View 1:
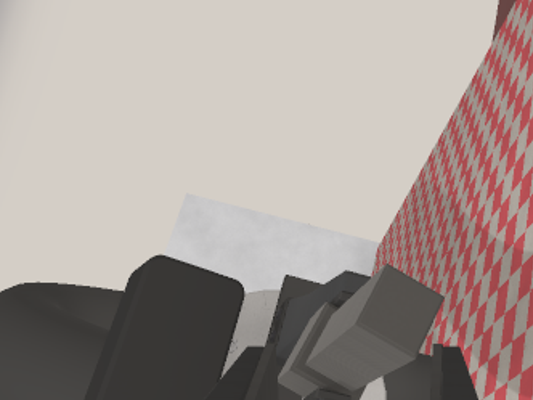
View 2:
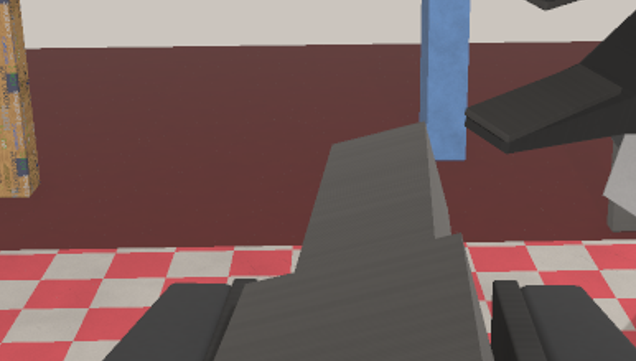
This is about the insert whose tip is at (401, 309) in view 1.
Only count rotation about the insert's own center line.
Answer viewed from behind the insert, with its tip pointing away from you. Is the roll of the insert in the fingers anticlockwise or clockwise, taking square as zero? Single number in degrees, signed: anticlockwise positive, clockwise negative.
15
